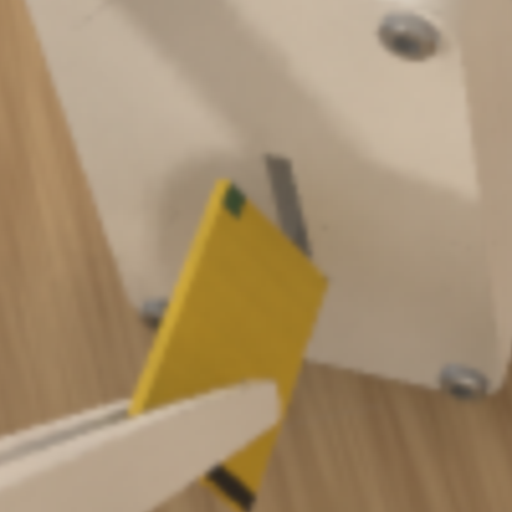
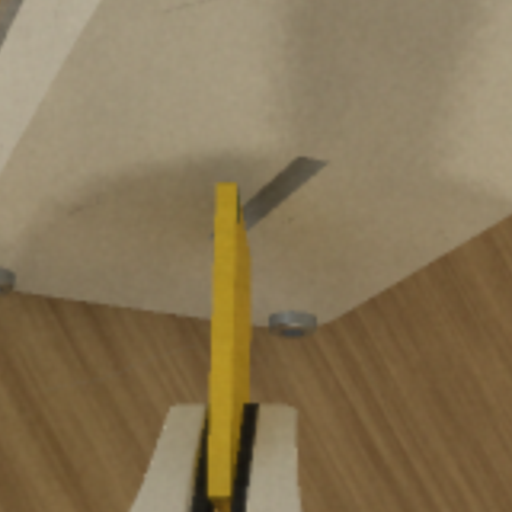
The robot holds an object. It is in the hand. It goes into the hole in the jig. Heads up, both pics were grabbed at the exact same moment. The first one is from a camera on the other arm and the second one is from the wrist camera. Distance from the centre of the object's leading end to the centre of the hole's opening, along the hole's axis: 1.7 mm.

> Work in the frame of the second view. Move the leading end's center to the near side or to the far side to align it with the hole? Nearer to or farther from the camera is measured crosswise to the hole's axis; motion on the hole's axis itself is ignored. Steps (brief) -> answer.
The second view: leading end at (235, 225), hole at (263, 202)
The first view: leading end at (274, 230), hole at (288, 207)
Let g be the gap along the axis, d the offset away from the second view's camera, and s the offset to the right in the second view
s ≈ -3.0 mm
In the second view it looks 2.5 mm out along the axis: 0.92 g + 0.38 d = 2.5
In the first view it looks -0.7 mm across the axis (right is positive): 0.63 d + 0.78 s = -0.7
Solving: g = 1.6 mm, d = 2.6 mm
Final answer: near side
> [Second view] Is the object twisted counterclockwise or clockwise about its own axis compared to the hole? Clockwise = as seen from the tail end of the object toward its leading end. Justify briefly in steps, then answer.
Across its leading end, its midline runs from (226, 225) to (245, 225)
Matched to the hole, that would run from (226, 223) to (244, 226)
So it's rolled about 27° counterclockwise
Final answer: counterclockwise
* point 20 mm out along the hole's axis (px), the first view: (236, 351)
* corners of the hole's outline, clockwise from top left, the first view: (263, 152), (289, 158), (313, 259), (288, 254)
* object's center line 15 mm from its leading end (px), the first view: (236, 337)
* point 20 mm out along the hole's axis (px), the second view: (260, 381)
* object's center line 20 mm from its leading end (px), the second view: (231, 402)
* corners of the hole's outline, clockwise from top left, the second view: (207, 237), (298, 156), (329, 162), (234, 242)
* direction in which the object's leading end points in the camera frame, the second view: [0.00, -0.95, 0.32]
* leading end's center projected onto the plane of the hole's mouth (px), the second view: (235, 211)
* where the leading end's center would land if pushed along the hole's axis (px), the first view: (278, 219)
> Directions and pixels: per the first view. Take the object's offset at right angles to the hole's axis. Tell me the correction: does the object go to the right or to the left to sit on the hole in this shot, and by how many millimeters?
To the right, 0.7 millimeters
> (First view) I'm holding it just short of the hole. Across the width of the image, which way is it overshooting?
To the left.
